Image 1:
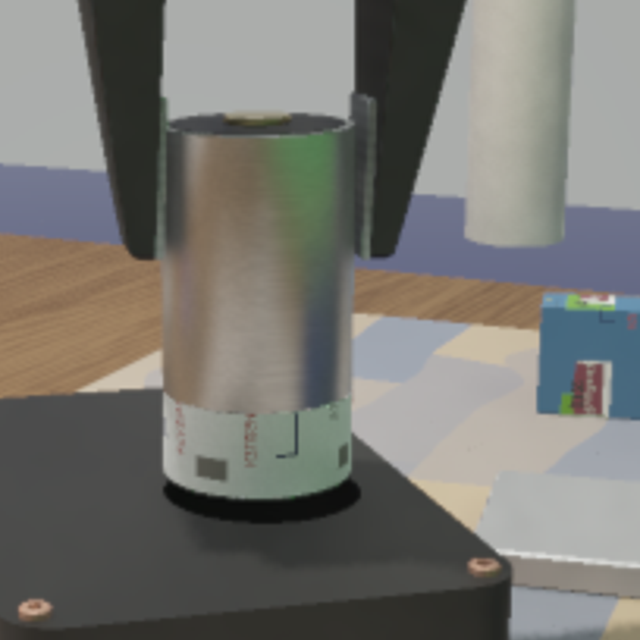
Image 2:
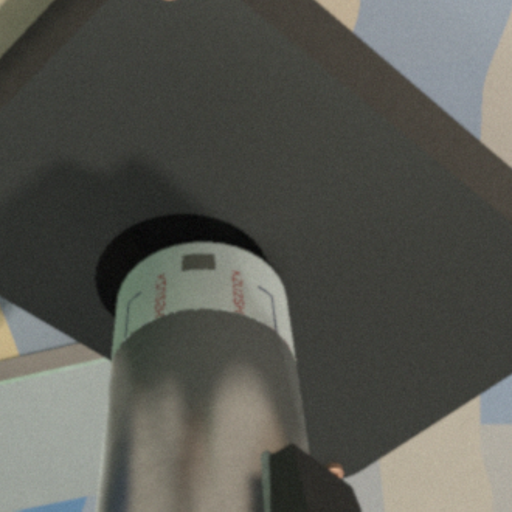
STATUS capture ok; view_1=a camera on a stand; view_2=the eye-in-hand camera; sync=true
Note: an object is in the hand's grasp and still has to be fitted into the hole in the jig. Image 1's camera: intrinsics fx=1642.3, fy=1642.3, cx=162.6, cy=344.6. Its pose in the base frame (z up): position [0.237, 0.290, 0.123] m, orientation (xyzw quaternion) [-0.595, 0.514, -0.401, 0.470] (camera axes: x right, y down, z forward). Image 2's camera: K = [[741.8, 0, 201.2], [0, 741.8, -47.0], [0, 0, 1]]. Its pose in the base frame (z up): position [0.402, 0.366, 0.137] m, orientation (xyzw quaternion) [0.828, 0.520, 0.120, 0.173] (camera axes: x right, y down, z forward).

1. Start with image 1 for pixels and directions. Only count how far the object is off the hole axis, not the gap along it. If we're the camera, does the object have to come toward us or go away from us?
toward us
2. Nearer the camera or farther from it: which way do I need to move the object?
Nearer the camera.
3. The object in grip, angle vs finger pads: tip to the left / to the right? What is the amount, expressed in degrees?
2 degrees right
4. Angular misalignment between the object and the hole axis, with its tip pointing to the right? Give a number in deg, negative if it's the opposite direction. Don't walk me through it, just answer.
0
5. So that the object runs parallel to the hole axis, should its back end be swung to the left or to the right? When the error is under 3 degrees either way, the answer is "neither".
neither
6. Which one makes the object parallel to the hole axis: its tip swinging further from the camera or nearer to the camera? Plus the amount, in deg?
1 degree nearer
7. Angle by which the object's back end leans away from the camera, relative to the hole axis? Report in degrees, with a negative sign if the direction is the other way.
-1
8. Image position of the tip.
(257, 468)
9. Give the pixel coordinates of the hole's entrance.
(262, 489)
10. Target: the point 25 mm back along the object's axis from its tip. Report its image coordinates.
(257, 331)
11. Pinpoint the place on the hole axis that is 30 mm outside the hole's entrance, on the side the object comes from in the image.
(263, 321)
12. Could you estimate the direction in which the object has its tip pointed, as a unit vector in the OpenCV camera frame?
[0.02, 0.97, 0.25]
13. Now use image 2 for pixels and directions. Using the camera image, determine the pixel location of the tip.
(202, 305)
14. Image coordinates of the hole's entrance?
(182, 280)
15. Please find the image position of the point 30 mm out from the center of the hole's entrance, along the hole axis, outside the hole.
(181, 434)
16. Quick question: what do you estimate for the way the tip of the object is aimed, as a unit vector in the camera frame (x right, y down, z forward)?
[-0.02, -0.39, 0.92]
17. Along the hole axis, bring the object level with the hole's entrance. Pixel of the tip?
(201, 297)
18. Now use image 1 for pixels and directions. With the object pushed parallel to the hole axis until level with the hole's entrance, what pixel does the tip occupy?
(257, 479)
